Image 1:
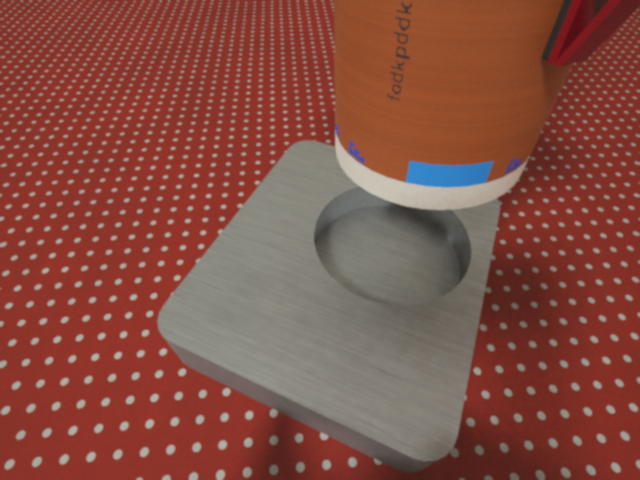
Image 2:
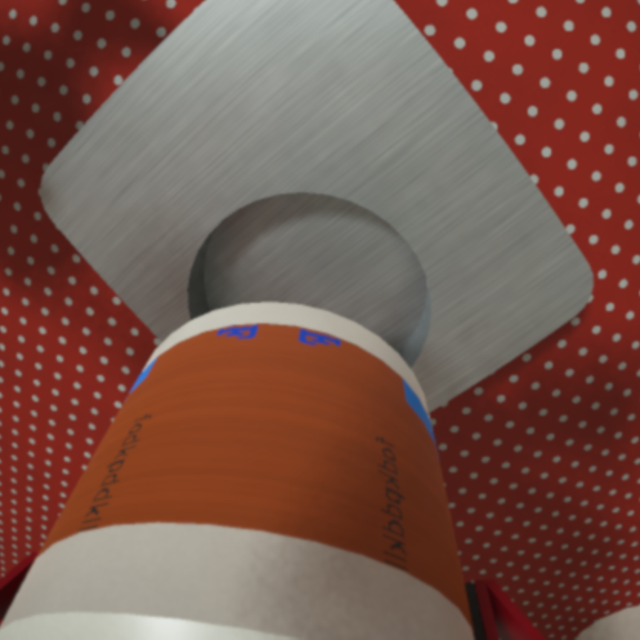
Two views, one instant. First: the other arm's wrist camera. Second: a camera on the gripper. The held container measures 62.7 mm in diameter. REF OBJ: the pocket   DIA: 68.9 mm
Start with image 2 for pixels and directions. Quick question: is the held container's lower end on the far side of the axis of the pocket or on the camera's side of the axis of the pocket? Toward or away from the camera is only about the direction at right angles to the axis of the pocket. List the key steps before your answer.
Image 2: leading end at [280, 430], pocket at [306, 313]
Image 1: leading end at [424, 151], pocket at [391, 236]
Let g be the gap along the axis, d the offset away from image 2's camera, and s the offset to the right in image 2
s ≈ 1.1 mm
In image 2 it looks 25.9 mm out along the axis: 0.48 g + 0.88 d - 0.01 s = 25.9
In image 1 it looks 4.0 mm across the axis (right is positive): 0.87 d - 0.5 s = 4.0
Solving: g = 44.4 mm, d = 5.2 mm
Answer: Far side
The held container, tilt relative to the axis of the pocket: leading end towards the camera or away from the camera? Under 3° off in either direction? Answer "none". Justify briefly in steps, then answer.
If it were straight, the held container would be seen about 41° from end-on
It's seen about 39° from end-on
Its back end leans 41 - 39 = 2° towards the camera, so its leading end points away from the camera
Answer: none
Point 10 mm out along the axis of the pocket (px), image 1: [395, 221]
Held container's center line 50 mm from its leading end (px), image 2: [248, 630]
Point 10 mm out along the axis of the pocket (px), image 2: [301, 330]
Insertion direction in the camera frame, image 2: [0.09, -0.31, 0.95]
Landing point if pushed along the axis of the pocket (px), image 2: [306, 329]
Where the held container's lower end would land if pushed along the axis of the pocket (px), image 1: [401, 232]
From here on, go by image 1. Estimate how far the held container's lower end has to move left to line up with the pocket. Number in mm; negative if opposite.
+4.0
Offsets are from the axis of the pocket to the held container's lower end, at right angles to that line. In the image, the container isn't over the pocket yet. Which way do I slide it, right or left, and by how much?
Left, 4.0 mm
